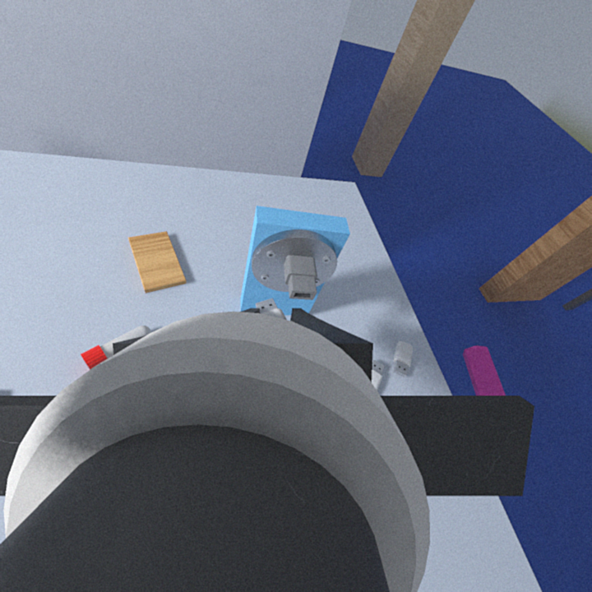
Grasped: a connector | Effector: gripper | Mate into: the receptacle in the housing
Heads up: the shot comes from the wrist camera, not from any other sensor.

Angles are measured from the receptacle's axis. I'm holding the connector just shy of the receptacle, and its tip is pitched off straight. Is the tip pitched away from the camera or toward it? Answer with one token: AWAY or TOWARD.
AWAY
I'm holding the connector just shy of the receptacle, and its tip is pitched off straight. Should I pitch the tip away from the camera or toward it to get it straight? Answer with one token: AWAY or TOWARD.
TOWARD
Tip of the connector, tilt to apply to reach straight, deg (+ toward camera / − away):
11°
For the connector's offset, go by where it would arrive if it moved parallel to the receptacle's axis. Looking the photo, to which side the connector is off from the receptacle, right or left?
Left
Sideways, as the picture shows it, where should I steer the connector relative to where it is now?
Further right
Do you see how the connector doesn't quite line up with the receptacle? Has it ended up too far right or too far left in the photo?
It's ended up too far left.
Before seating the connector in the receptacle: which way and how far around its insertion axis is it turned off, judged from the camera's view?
counterclockwise 13°
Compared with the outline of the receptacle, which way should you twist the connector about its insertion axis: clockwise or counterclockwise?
Twist it clockwise.
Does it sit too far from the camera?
No.
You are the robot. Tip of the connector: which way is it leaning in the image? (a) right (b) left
b
